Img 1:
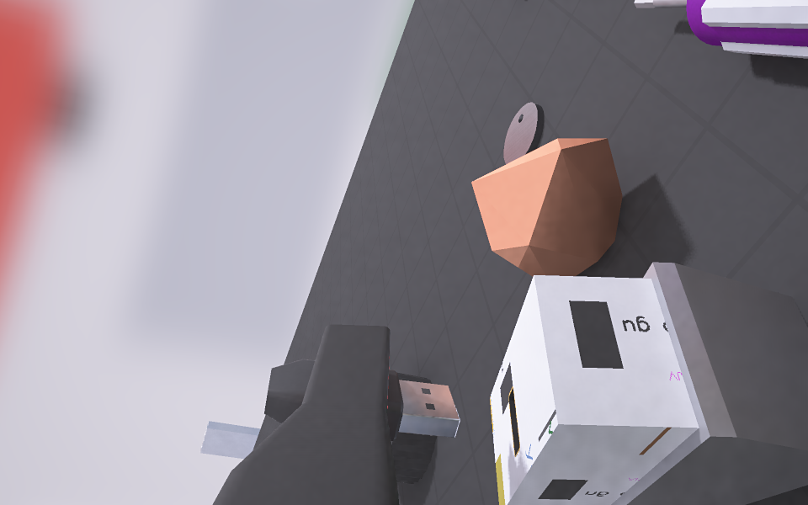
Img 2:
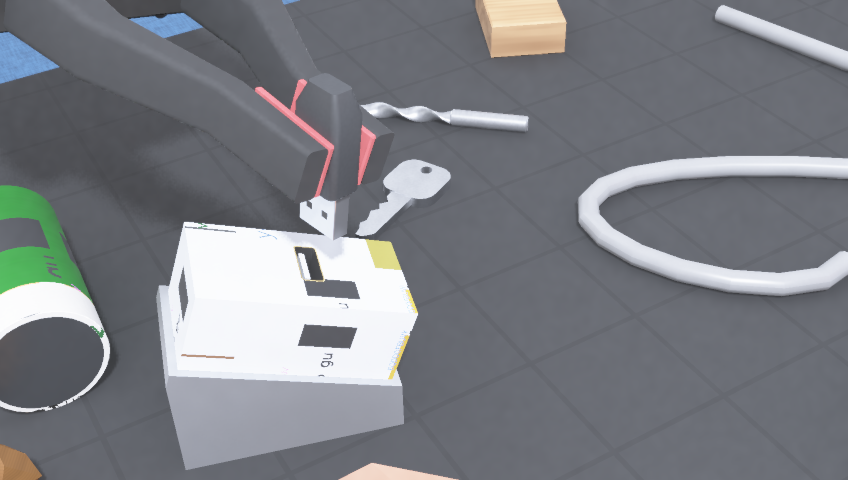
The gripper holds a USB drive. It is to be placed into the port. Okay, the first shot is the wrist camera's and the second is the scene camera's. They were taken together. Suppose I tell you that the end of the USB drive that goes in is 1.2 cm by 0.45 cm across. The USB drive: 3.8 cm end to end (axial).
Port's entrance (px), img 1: (514, 421)
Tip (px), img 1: (452, 410)
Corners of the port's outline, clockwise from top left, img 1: (513, 386), (520, 447), (515, 456), (508, 397)
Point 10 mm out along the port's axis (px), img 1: (465, 419)
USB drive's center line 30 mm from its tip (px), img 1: (307, 394)
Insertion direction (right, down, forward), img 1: [1.00, 0.03, 0.02]
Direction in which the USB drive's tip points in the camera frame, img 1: [0.97, 0.16, 0.19]
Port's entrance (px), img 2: (308, 263)
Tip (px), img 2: (323, 225)
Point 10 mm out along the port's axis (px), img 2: (319, 230)
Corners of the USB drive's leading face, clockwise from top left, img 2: (299, 217), (313, 210), (347, 234), (333, 241)
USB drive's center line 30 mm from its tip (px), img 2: (328, 115)
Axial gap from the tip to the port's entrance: 12.8 mm
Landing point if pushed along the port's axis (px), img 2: (309, 268)
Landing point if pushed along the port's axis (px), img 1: (513, 412)

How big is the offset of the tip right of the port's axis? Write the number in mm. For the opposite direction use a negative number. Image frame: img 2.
0.6

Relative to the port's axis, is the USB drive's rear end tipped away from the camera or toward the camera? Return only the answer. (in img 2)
Toward

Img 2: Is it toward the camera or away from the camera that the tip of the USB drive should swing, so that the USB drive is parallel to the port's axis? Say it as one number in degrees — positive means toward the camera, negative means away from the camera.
4.0

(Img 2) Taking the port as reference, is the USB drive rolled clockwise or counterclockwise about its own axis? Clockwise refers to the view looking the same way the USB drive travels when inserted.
Counterclockwise

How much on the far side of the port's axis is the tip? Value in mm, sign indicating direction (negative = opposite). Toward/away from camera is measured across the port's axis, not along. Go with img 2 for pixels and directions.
-1.8

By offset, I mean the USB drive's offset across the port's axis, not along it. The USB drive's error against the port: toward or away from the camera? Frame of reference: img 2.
Toward

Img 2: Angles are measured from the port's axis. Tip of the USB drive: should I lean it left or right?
Left.
